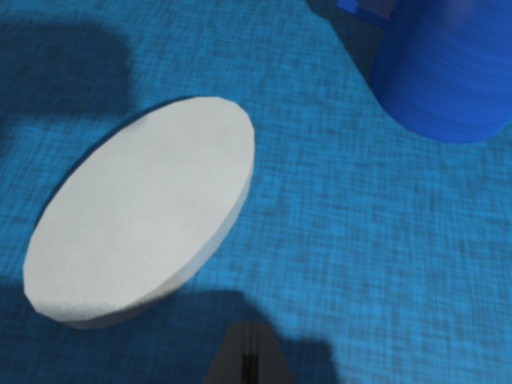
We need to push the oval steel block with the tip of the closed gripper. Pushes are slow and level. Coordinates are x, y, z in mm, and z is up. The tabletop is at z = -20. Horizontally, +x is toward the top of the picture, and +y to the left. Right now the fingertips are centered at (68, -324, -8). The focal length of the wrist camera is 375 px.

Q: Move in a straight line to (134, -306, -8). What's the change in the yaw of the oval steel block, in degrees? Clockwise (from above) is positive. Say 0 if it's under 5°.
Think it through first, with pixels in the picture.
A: The push goes from (249, 343) to (204, 167).
In the picture, it goes mostly up.
The center of mass is at (155, 200). Projected to the push's height, it's at (153, 196).
The push's line passes right of the center of mass.
Pushing up, right of the center of mass, turns it counterclockwise.
Answer: -30
